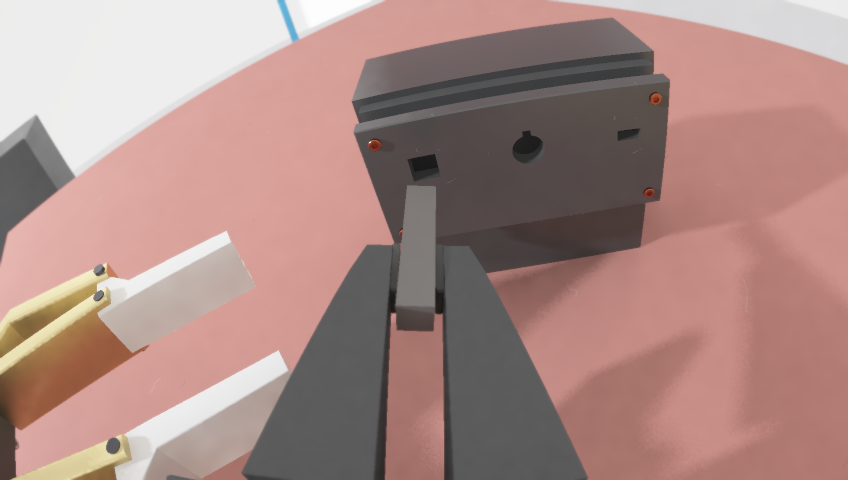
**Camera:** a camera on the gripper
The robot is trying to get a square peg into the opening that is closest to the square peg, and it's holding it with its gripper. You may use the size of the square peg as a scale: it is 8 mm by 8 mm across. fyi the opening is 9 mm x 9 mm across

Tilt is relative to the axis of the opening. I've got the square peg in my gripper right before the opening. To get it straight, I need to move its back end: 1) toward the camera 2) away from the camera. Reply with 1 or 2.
2

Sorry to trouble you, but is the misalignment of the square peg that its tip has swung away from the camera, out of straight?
Yes

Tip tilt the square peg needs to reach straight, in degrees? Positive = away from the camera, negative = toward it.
-3°

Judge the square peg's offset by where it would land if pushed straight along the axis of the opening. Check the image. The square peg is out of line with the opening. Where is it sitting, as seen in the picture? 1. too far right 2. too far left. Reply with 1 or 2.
2

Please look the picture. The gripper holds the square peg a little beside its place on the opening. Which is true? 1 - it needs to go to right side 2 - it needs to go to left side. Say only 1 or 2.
1

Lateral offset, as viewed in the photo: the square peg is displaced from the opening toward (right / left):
Left

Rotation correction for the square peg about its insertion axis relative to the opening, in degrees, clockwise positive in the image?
-14

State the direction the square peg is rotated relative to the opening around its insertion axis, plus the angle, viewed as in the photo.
clockwise, 14°

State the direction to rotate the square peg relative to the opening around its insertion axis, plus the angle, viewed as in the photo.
counterclockwise, 14°

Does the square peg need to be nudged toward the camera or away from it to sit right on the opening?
Away from it

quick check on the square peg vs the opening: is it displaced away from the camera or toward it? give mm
toward the camera, 2.9 mm

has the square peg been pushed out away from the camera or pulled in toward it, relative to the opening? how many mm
pulled in toward the camera, 2.9 mm
